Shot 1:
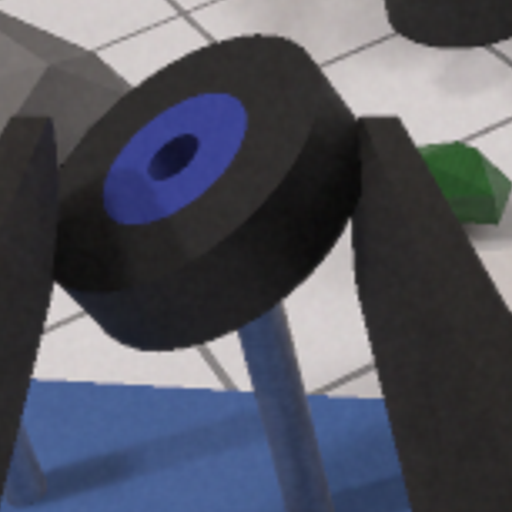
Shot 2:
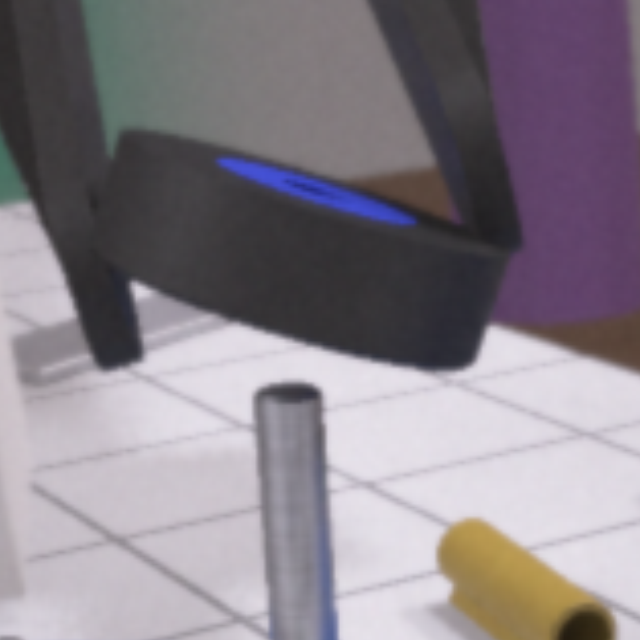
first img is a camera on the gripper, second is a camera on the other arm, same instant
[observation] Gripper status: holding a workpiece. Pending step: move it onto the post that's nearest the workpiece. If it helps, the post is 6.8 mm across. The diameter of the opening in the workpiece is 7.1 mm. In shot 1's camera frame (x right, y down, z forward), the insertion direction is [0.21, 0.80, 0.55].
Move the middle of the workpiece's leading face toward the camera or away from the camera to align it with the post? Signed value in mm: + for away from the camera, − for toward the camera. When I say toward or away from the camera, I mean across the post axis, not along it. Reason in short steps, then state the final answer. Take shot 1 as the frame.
Shot 1: bottom at (228, 221), post at (241, 242)
Shot 2: bottom at (281, 306), post at (287, 389)
Let g be the gap along the axis, d the offset away from shot 1's camera, and s the offset to the right in shot 1
s ≈ -0.9 mm
In shot 1 it looks 2.7 mm out along the axis: 0.8 g + 0.6 d = 2.7
In shot 2 it looks 7.9 mm out along the axis: 0.97 g - 0.26 d - 0.05 s = 7.9
Solving: g = 6.9 mm, d = -4.6 mm
Answer: +4.6
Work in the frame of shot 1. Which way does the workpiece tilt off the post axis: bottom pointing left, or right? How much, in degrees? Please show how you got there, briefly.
Bottom at (228, 221)
10 mm back along its center line: (181, 166)
If it were straight, that would be at (210, 153)
The difference has a component of 31.9 px left
At about 8.71 px/mm, that's 31.9 / 8.71 = 3.7 mm
Its top leans asin(3.7 / 10) = 22° that way, so its bottom points right
Answer: 22° right
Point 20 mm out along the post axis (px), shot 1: (206, 108)
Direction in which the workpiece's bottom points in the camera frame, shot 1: [0.55, 0.65, 0.52]
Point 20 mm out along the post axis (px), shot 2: (272, 181)
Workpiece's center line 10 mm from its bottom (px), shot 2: (312, 207)
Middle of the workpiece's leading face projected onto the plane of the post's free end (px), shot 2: (286, 376)
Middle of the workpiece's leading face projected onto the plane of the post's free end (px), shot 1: (240, 266)
